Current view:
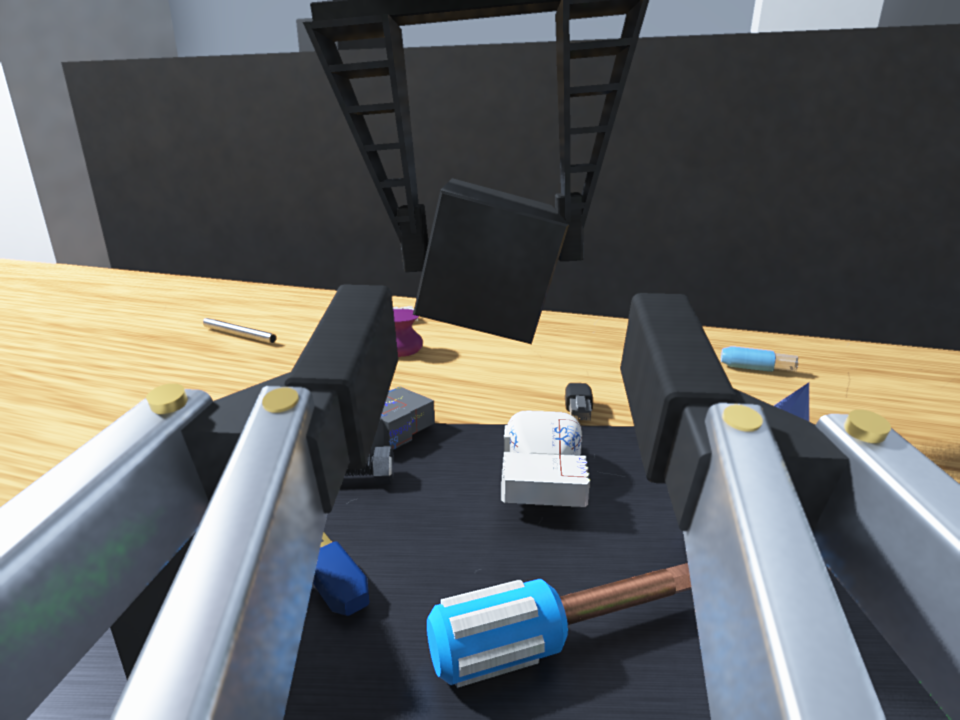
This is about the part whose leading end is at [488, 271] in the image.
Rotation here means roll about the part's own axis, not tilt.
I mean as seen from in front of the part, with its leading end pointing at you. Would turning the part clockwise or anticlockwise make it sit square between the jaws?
anticlockwise
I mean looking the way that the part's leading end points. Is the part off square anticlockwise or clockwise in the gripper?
anticlockwise
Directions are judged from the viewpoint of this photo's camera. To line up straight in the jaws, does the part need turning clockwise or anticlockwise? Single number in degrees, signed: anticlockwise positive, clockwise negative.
19
